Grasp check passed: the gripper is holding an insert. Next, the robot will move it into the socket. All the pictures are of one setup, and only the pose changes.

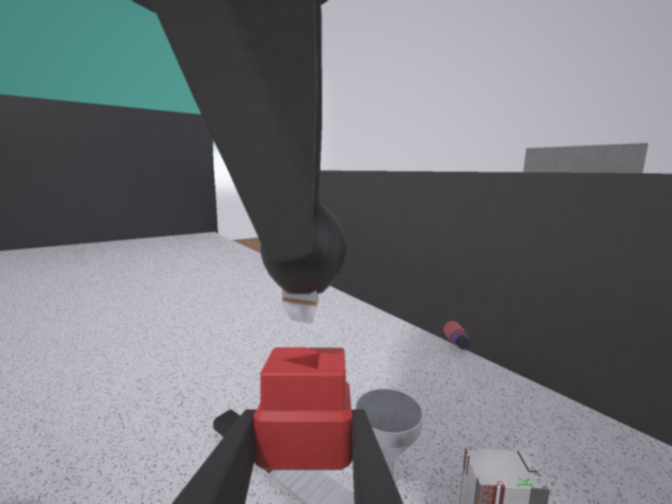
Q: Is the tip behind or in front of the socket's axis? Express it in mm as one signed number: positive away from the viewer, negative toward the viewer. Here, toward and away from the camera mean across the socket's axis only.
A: 0.0

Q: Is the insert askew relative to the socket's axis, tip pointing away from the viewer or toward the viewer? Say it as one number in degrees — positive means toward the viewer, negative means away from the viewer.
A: 0.0

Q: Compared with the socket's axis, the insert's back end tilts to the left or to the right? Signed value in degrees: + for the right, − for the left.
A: 0.0

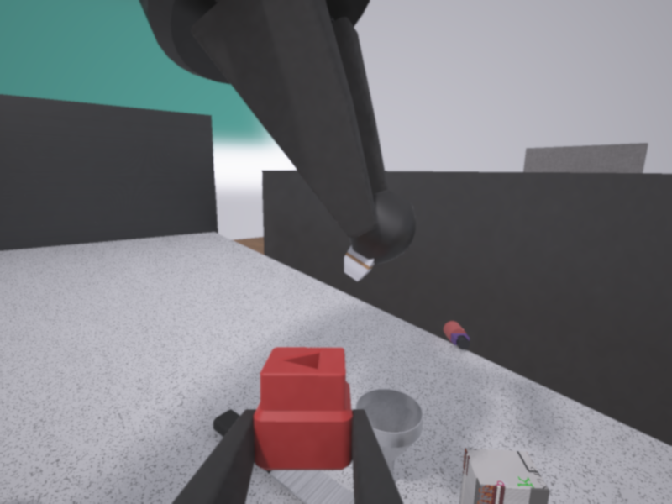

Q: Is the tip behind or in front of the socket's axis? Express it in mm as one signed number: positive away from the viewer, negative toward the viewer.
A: 25.9

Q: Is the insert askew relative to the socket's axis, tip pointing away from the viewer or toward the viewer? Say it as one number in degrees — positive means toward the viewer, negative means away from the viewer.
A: -1.7

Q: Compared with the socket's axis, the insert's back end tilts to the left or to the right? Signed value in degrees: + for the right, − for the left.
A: 29.3

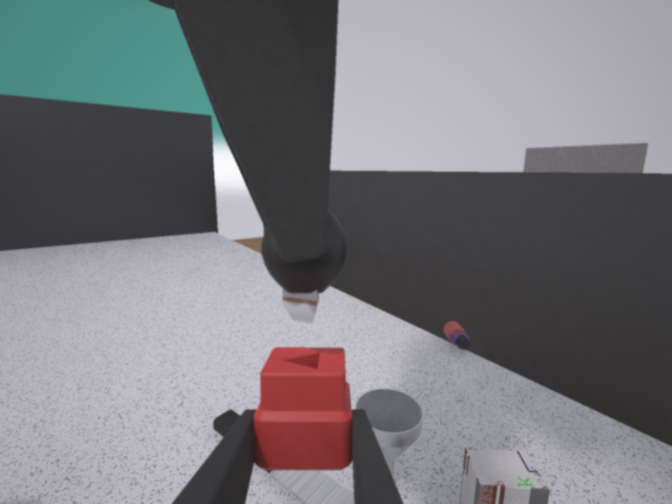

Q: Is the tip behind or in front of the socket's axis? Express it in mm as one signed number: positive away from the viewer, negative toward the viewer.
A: 0.2

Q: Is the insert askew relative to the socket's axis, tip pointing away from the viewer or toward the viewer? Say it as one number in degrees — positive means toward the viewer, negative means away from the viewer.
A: -0.1

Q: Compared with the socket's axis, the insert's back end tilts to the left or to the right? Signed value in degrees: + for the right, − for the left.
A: 0.0

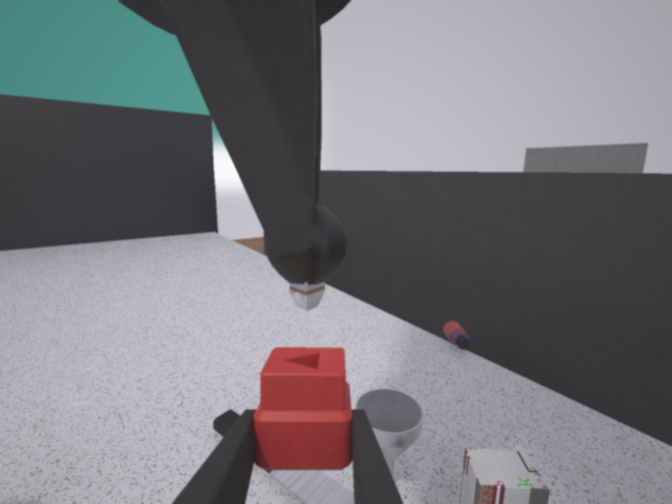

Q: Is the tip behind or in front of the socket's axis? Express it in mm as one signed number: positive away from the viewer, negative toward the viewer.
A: 12.1

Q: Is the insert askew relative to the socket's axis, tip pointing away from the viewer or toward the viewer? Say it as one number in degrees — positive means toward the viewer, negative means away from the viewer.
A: 0.0

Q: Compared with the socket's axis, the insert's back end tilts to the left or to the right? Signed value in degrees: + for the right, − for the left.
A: 0.0

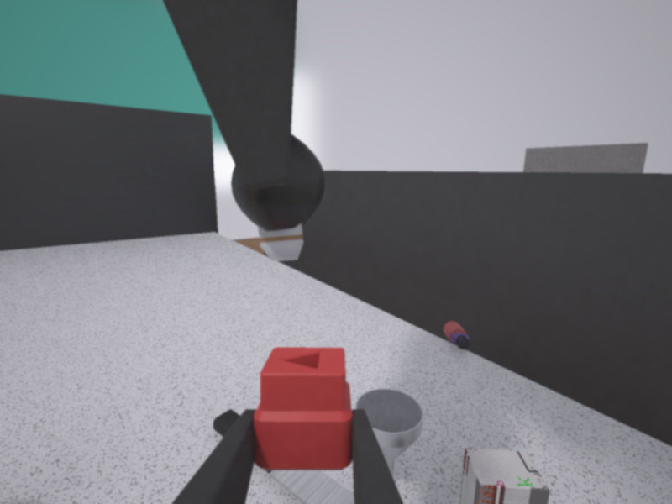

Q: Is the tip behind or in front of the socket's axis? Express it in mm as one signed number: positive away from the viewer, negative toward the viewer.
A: -0.7

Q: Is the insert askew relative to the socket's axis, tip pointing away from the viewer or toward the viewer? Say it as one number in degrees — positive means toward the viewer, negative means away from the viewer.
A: -4.4

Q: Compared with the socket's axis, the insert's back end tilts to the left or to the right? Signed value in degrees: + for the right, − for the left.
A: -6.0

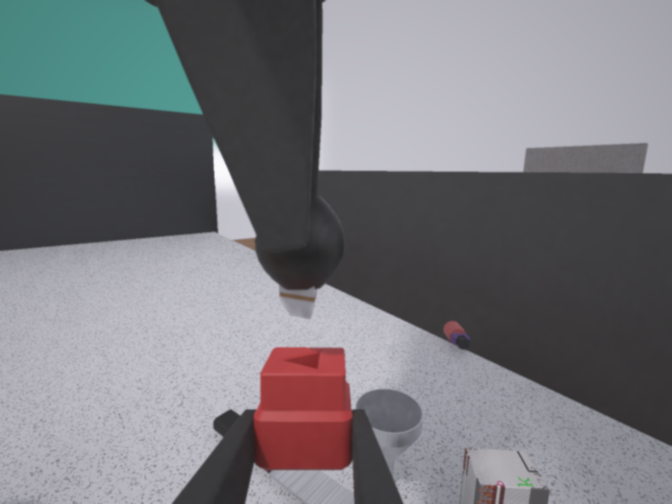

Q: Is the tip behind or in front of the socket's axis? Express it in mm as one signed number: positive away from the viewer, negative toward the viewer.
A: -1.7

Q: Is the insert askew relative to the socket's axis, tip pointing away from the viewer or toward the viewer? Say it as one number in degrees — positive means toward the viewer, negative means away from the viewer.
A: -5.0

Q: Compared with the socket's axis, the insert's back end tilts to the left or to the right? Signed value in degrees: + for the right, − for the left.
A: -1.6

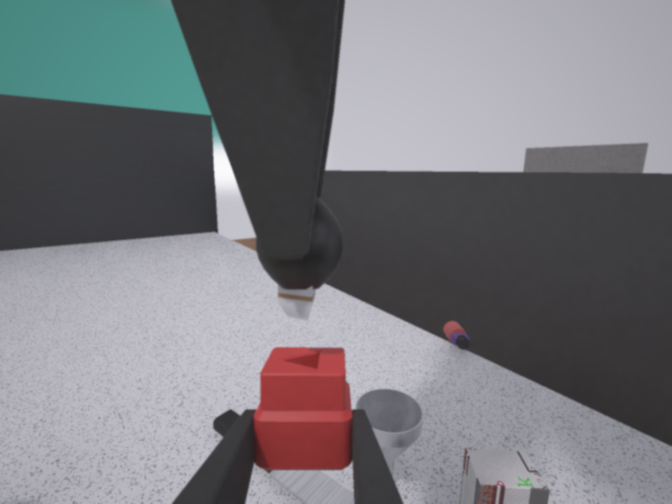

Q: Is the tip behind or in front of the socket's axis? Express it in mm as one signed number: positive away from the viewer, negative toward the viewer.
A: -1.3

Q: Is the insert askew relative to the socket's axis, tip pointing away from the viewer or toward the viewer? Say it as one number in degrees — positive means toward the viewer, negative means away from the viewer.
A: 0.0

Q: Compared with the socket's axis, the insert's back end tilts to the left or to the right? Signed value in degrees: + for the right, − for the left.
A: 0.0
